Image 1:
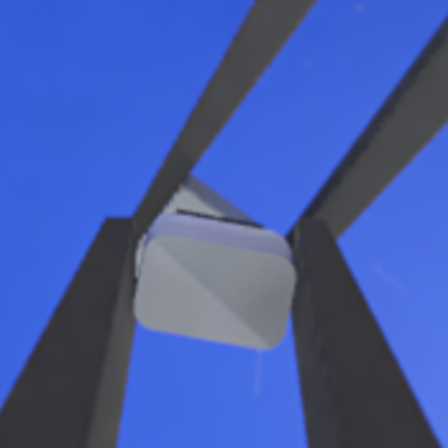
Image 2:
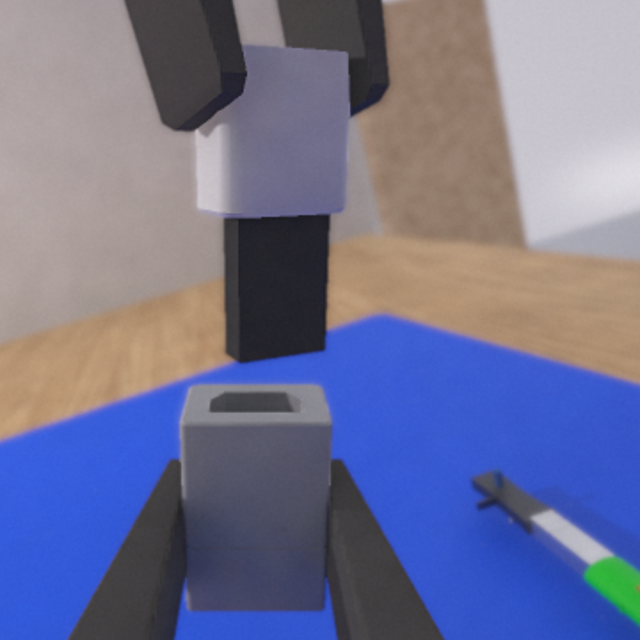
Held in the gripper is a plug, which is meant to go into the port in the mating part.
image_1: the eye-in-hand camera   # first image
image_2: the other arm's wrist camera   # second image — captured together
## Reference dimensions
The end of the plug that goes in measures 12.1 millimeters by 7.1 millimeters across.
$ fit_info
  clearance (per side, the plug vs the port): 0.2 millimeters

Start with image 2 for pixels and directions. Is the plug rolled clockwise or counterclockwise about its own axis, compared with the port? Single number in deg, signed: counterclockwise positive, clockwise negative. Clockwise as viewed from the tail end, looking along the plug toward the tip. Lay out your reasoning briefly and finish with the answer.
Across its tip, its midline runs from [227, 356] to [311, 344]
Matched to the port, that would run from [223, 350] to [318, 350]
So it's rolled about 26° counterclockwise
Final answer: +26

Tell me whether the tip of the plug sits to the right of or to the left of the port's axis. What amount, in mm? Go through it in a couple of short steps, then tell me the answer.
Tip at [270, 350], port at [255, 401]
Gap along the axis ≈ 8.8 mm
Pushed straight in, it lands at [270, 414]
Its miss has a component of 14.5 px right
Scale that way ≈ 7.39 px/mm
Offset = 14.5 / 7.39 = 2.0 mm
Final answer: right, 2.0 mm

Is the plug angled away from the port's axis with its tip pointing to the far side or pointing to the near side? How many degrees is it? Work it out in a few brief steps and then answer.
If it were straight, the plug would be seen about 73° from end-on
It's seen about 73° from end-on
Its tail end leans 73 - 73 = 0°
Final answer: 0°

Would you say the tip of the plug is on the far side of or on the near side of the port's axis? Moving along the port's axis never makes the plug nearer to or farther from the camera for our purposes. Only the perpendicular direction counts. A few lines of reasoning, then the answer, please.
Tip at [270, 350], port at [255, 401]
Gap along the axis ≈ 8.8 mm
Pushed straight in, it lands at [270, 414]
Its miss has a component of 12.7 px to the near side
Scale that way ≈ 2.8 px/mm
Offset = 12.7 / 2.8 = 4.5 mm
Final answer: near side
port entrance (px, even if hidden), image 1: [207, 265]
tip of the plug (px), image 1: [215, 241]
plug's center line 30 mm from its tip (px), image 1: [214, 283]
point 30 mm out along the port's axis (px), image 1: [204, 310]
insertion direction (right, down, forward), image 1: [-0.02, 0.03, 1.00]
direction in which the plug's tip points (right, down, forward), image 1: [-0.02, 0.03, 1.00]
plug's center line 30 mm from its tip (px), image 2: [272, 99]
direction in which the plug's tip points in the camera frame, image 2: [0.00, 0.95, 0.30]
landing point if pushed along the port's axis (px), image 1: [215, 233]
